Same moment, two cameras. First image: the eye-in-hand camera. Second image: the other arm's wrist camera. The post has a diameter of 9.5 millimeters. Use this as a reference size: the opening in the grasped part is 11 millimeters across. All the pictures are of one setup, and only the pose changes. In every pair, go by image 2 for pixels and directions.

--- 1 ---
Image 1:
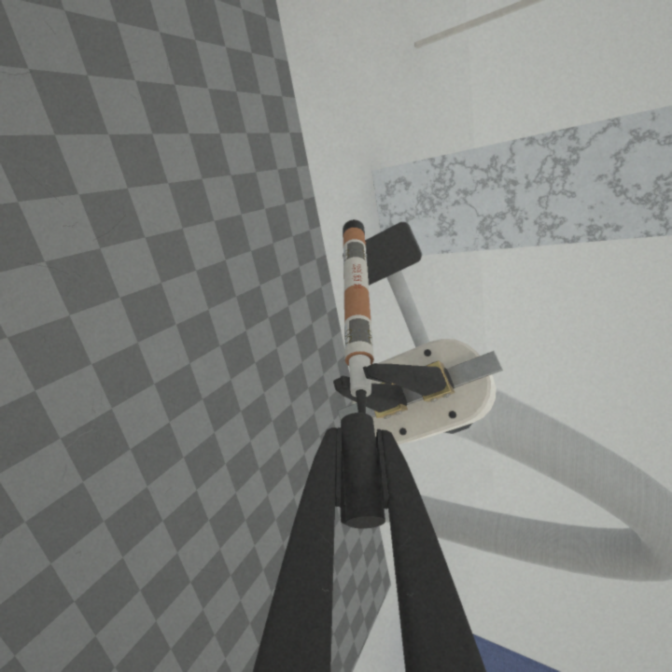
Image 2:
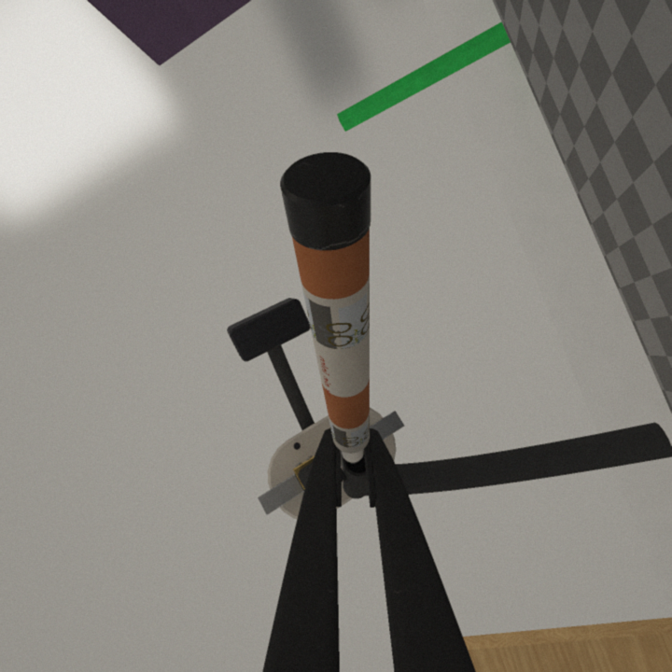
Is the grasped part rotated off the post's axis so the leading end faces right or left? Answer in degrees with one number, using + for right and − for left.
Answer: 3

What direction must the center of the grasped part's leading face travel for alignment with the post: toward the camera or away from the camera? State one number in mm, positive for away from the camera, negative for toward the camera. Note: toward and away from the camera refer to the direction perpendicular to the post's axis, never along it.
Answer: -0.8
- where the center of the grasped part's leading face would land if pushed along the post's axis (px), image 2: (358, 458)
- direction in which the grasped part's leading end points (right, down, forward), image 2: [-0.03, -0.59, -0.81]
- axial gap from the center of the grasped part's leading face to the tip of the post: 2.4 mm

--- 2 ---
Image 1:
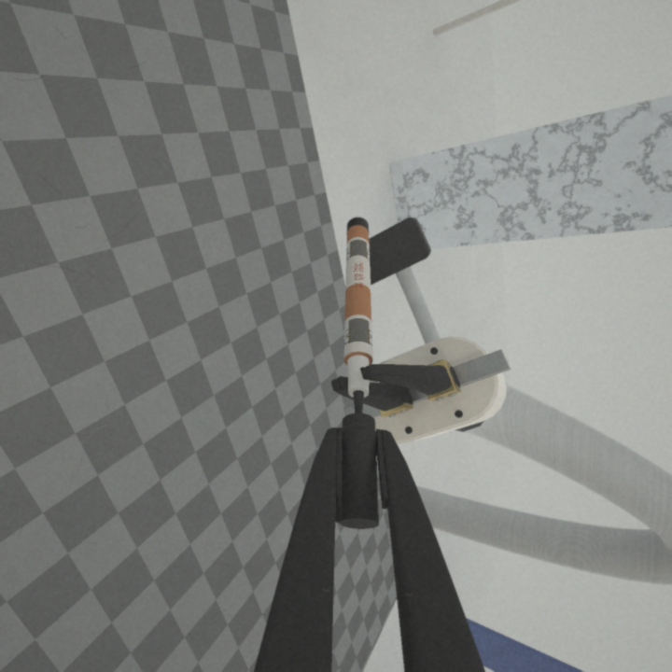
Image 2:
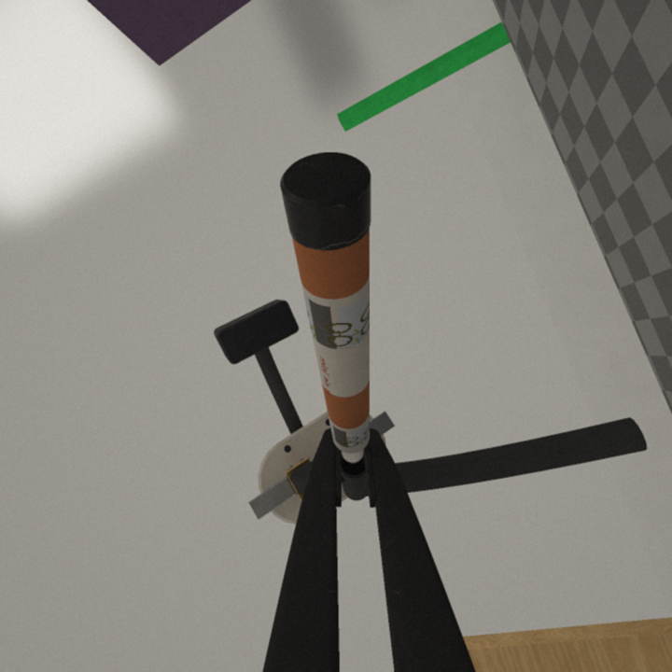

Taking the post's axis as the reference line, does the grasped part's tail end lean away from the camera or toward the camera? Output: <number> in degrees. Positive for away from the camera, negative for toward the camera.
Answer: 0

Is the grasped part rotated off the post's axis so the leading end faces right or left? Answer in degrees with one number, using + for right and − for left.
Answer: 0

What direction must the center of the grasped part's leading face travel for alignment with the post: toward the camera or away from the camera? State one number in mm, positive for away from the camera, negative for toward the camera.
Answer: 0.0
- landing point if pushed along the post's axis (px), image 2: (353, 460)
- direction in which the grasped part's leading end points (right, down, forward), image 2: [-0.08, -0.58, -0.81]
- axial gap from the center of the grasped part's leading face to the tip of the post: 1.9 mm

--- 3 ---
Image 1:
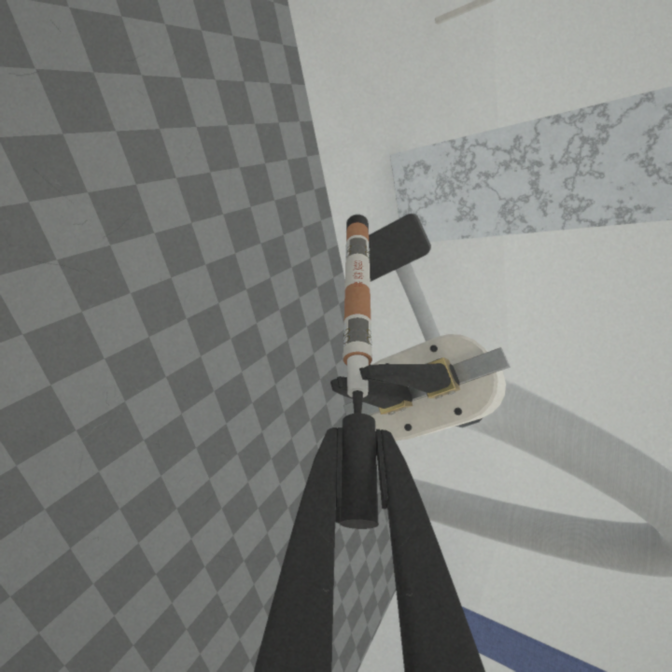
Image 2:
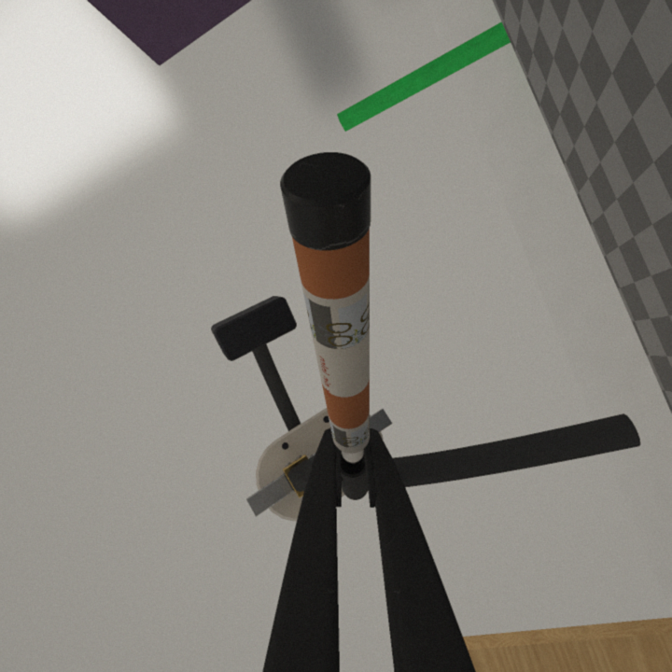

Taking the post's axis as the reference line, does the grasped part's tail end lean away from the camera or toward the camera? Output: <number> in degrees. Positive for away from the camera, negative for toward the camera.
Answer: 0

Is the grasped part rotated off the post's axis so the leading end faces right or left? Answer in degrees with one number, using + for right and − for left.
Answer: 0

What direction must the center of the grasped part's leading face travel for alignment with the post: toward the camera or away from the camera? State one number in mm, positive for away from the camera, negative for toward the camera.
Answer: -0.3
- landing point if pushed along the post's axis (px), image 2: (352, 459)
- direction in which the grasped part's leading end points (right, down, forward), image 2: [-0.08, -0.58, -0.81]
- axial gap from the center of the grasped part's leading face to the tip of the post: 1.9 mm

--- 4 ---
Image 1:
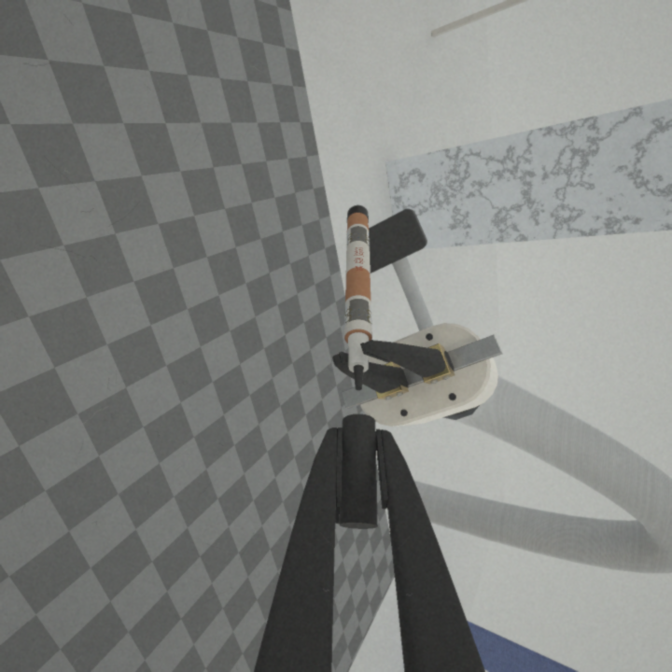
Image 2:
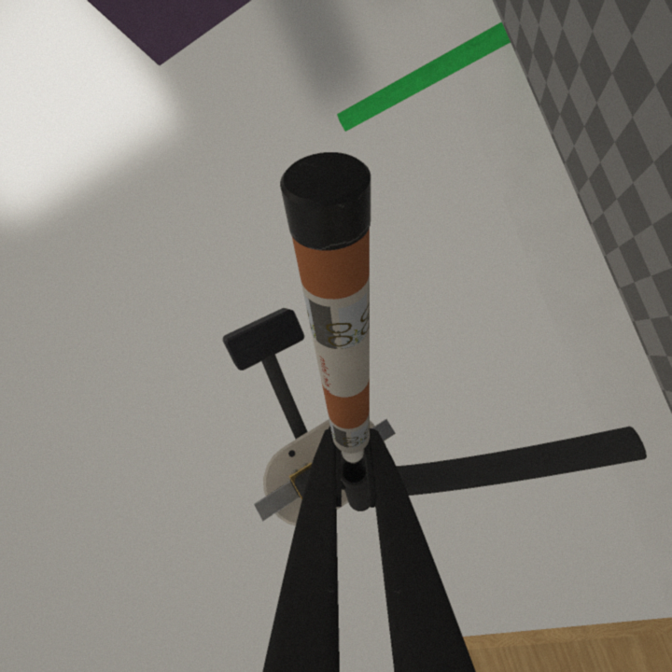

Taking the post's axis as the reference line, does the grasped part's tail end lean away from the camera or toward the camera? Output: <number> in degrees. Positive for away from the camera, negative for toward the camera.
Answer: -5

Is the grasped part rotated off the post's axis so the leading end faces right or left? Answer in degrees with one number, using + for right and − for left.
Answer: -3

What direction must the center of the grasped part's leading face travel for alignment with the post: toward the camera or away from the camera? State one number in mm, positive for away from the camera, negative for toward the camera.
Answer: -0.5
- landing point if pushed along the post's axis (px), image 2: (352, 459)
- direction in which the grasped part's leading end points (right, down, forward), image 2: [-0.13, -0.64, -0.76]
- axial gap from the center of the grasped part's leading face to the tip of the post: 15.0 mm

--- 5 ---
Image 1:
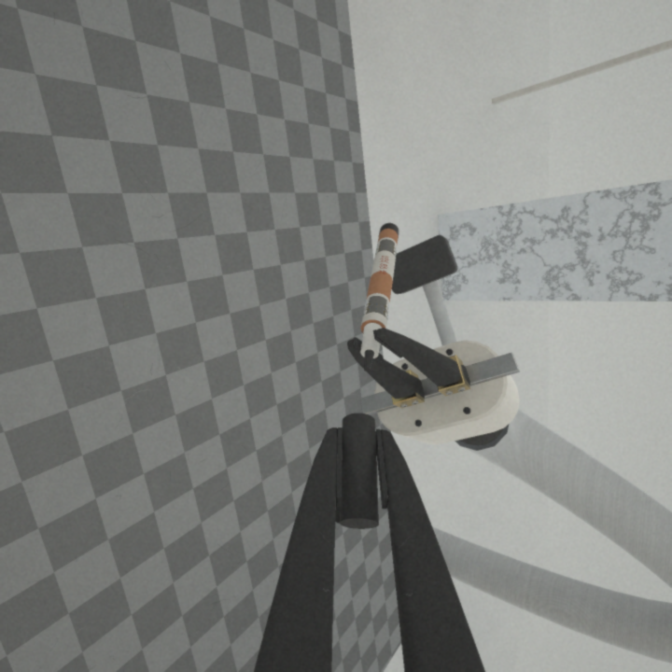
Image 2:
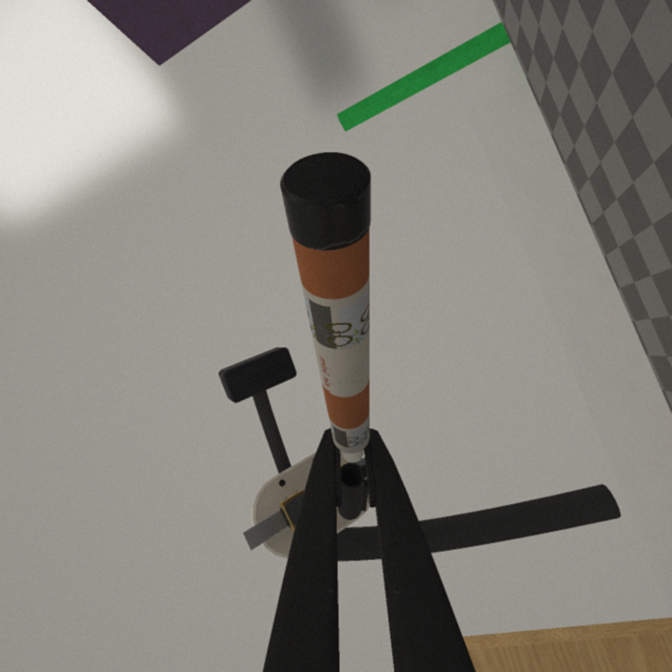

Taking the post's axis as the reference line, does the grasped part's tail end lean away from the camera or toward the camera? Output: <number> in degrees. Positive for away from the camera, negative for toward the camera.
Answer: -10

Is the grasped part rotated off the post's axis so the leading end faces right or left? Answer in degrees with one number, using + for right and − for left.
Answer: 4

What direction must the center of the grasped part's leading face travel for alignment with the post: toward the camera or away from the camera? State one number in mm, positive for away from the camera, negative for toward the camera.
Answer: -3.1
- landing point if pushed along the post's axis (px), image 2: (348, 453)
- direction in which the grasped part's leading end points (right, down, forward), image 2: [-0.02, -0.72, -0.70]
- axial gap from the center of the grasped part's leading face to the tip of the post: 30.6 mm
